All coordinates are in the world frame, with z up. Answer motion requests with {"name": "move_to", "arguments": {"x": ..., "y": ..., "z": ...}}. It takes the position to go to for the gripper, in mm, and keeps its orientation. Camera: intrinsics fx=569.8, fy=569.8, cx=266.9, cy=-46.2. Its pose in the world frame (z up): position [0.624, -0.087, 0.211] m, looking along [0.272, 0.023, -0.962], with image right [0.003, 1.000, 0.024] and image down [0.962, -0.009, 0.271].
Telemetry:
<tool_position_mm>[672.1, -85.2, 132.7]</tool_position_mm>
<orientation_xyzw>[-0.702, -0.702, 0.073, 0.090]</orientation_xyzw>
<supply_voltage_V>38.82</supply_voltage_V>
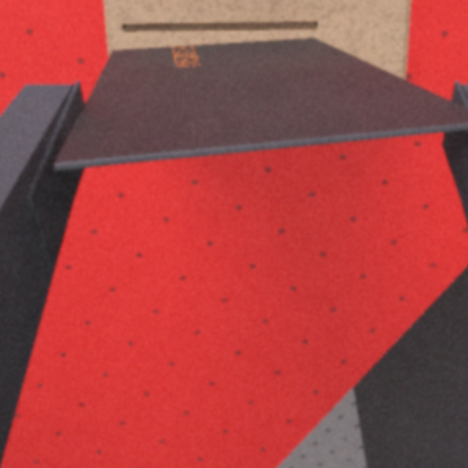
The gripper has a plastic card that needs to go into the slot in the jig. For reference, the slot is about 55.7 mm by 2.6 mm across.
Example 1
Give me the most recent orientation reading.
[-0.702, -0.702, 0.073, 0.090]

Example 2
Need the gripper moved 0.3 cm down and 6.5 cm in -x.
{"name": "move_to", "arguments": {"x": 607.1, "y": -85.2, "z": 129.7}}
